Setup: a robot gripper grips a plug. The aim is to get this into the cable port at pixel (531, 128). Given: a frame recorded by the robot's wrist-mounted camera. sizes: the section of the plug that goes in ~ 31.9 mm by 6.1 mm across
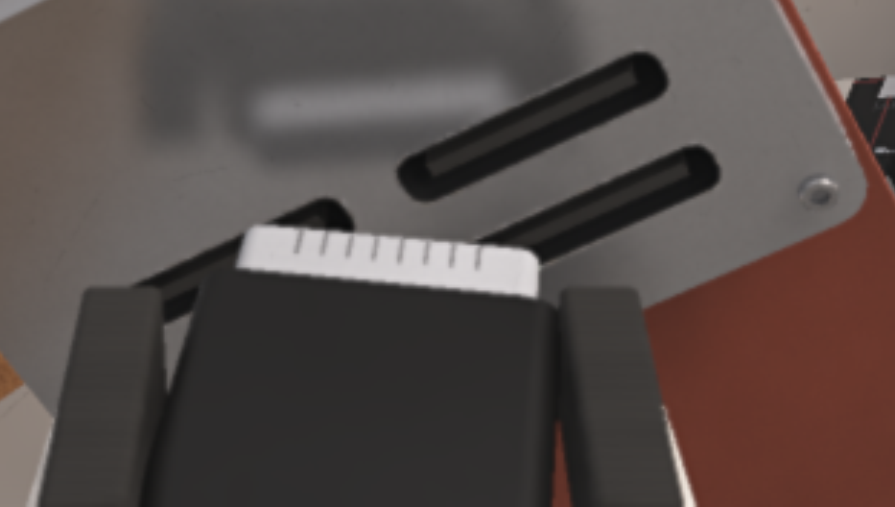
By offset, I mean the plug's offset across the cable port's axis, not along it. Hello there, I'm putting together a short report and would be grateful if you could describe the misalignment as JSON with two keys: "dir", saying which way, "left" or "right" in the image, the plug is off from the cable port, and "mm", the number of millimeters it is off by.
{"dir": "left", "mm": 16.6}

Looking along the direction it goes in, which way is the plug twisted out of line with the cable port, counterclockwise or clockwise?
It's twisted 29° clockwise out of line.

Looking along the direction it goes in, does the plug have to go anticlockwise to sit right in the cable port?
Yes

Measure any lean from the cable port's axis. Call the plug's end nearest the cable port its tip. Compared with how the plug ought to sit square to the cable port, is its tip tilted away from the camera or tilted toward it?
Toward it

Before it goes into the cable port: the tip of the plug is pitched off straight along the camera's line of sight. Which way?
Toward the lens

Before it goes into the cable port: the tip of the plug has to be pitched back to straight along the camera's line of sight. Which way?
Away from the lens

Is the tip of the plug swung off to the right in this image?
Yes.

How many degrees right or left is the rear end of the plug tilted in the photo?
8° left.

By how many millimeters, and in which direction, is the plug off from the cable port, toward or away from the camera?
7.5 mm away from the camera

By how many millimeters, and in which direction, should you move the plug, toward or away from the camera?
7.5 mm toward the camera
